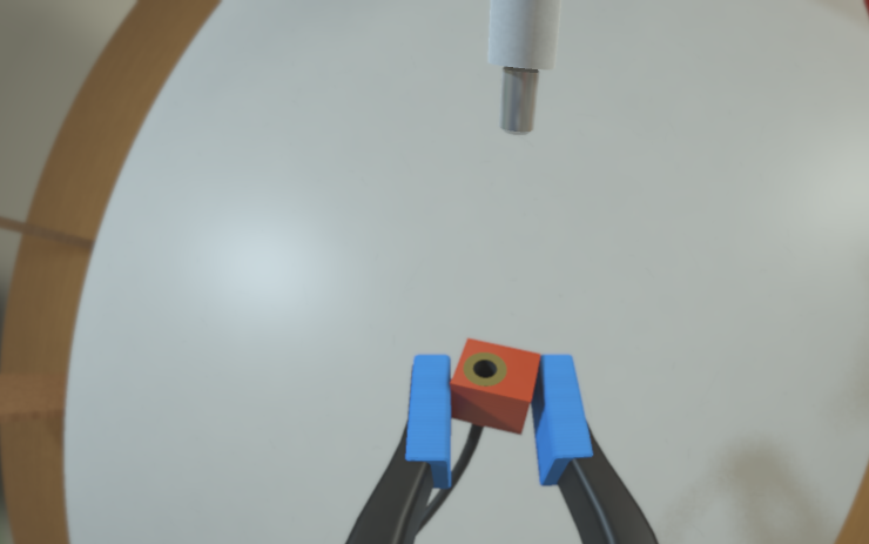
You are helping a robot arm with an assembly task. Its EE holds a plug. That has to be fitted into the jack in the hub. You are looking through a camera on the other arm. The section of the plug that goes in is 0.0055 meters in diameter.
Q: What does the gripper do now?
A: Shift the plug 1.8 mm to the left. Then guide it straight in.
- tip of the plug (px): (516, 131)
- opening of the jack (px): (485, 368)
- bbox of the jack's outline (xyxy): [473, 359, 497, 378]
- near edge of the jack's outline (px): (484, 378)
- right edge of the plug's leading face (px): (528, 133)
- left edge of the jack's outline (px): (472, 367)
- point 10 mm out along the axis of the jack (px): (487, 341)
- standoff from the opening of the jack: 57.9 mm
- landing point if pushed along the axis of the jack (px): (492, 370)
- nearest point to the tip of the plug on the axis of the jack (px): (504, 130)
